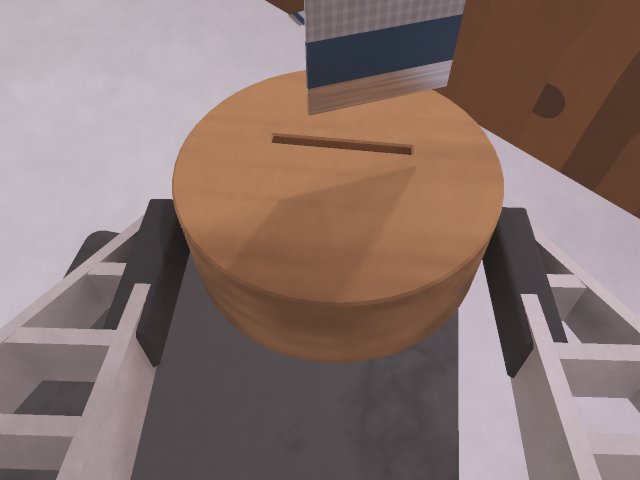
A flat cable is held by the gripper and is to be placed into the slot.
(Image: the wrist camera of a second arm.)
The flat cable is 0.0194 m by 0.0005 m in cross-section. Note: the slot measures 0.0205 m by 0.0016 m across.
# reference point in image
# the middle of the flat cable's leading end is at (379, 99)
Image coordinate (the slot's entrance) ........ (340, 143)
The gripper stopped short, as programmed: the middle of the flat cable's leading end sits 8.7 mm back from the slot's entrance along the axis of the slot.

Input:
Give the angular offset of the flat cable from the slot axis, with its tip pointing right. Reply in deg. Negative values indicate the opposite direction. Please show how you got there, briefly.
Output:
Tip at (379, 99)
10 mm back along its center line: (386, 27)
If it were straight, that would be at (385, 27)
The difference has a component of 0.6 px right
At about 8.73 px/mm, that's 0.6 / 8.73 = 0.1 mm
Its tail end leans asin(0.1 / 10) = 1° that way, so its tip points left
Answer: -1
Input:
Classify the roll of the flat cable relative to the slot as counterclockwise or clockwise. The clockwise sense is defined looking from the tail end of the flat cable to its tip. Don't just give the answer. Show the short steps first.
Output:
Across its tip, its midline runs from (310, 114) to (443, 85)
Matched to the slot, that would run from (307, 93) to (451, 105)
So it's rolled about 26° counterclockwise
Answer: counterclockwise
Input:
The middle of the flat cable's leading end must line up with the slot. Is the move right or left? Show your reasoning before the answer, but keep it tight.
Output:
Tip at (379, 99), slot at (340, 143)
Gap along the axis ≈ 8.7 mm
Pushed straight in, it lands at (374, 149)
Its miss has a component of 33.6 px right
Scale that way ≈ 6.88 px/mm
Offset = 33.6 / 6.88 = 4.9 mm
Answer: left
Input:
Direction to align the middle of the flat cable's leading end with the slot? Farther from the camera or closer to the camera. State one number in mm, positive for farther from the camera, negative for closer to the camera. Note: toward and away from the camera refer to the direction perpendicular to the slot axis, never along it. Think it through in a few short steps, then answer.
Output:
Tip at (379, 99), slot at (340, 143)
Gap along the axis ≈ 8.7 mm
Pushed straight in, it lands at (374, 149)
Its miss has a component of 3.8 px closer to the camera
Scale that way ≈ 4.68 px/mm
Offset = 3.8 / 4.68 = 0.8 mm
Answer: 0.8
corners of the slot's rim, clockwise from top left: (273, 134), (411, 146), (411, 153), (271, 141)
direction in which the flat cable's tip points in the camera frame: [0.00, 0.61, 0.79]
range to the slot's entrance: 7.4 cm
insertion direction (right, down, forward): [0.00, 0.61, 0.79]
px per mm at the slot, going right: 6.8
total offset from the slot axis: 5.0 mm
